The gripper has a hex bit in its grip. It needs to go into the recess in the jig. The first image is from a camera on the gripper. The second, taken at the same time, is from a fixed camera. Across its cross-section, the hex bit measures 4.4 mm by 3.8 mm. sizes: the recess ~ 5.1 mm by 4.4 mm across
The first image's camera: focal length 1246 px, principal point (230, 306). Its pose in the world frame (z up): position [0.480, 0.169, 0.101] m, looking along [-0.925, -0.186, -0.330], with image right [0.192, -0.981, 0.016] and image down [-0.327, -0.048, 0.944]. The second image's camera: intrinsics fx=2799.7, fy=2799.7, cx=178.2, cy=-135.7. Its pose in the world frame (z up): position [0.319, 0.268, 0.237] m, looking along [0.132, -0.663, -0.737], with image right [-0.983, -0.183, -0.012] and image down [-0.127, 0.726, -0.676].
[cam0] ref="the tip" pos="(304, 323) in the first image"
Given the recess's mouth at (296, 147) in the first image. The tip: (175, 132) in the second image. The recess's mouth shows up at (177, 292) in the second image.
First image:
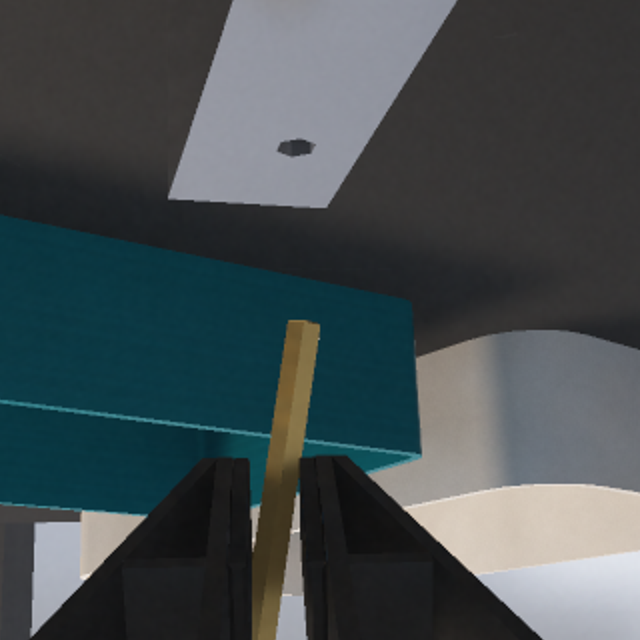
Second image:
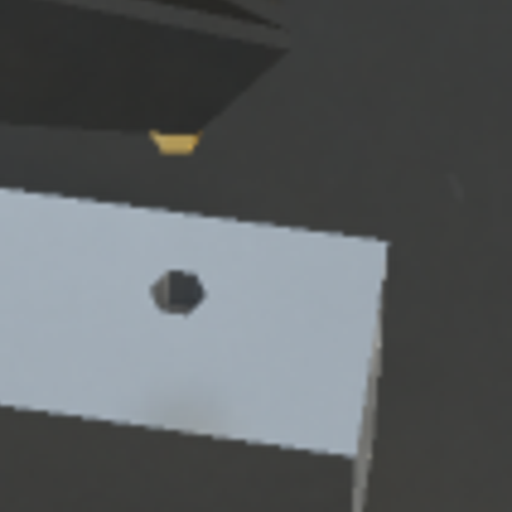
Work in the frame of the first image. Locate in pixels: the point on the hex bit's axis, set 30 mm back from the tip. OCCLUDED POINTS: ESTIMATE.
(266, 583)
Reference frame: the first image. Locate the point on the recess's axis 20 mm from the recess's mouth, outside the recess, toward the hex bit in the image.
(301, 301)
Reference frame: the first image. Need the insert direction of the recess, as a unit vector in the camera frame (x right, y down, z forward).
[-0.02, -0.94, 0.33]
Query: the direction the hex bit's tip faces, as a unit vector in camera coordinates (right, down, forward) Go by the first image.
[0.15, -0.96, 0.22]
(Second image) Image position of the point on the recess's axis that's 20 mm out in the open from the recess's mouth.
(174, 154)
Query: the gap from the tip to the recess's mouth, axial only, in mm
22.7 mm
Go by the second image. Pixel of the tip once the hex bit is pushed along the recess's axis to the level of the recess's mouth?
(178, 290)
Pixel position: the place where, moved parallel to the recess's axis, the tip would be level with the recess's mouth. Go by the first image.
(297, 148)
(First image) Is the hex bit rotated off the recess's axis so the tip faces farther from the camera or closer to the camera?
closer
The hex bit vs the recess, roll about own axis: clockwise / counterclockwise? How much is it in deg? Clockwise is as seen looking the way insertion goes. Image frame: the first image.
counterclockwise, 13°
